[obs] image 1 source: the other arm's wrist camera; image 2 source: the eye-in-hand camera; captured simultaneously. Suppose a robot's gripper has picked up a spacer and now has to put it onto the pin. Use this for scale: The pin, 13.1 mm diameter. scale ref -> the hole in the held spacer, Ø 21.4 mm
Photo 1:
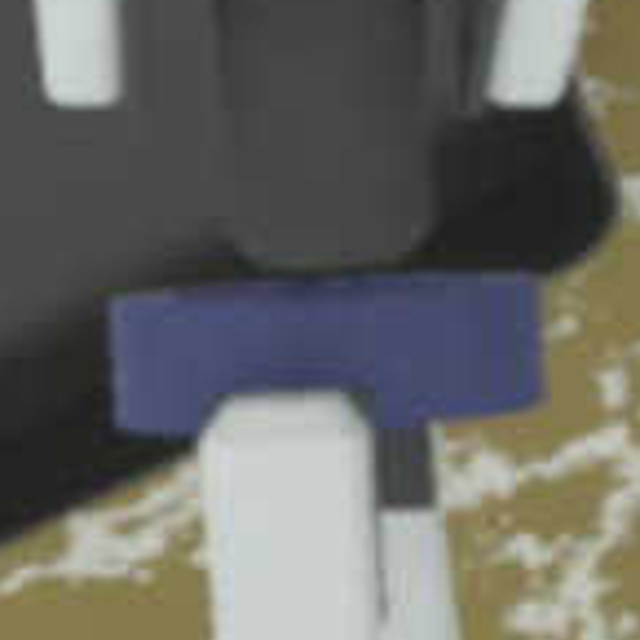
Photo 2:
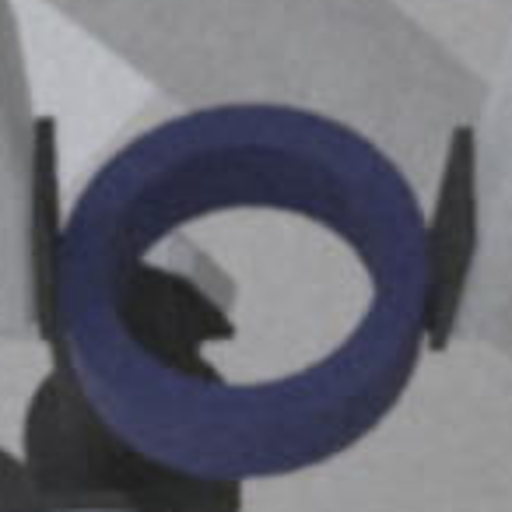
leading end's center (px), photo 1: (325, 286)
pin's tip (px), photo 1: (333, 261)
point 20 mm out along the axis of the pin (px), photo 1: (351, 569)
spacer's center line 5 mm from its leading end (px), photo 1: (328, 360)
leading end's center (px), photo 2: (246, 320)
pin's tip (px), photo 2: (122, 313)
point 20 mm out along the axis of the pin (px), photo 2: (111, 166)
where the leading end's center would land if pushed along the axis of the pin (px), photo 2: (246, 337)
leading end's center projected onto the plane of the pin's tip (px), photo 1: (323, 247)

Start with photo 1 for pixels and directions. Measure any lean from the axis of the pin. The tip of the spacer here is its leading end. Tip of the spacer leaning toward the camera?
No

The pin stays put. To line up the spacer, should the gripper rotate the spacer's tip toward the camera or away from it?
Rotate the tip 4° toward the camera.

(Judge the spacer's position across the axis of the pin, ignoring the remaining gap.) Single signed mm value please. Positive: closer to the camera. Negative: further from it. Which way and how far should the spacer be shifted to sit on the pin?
10.6

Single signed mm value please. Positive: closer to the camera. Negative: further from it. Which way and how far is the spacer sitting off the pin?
-10.6

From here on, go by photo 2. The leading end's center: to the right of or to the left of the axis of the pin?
right

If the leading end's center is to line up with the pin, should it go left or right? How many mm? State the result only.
10.2 mm left
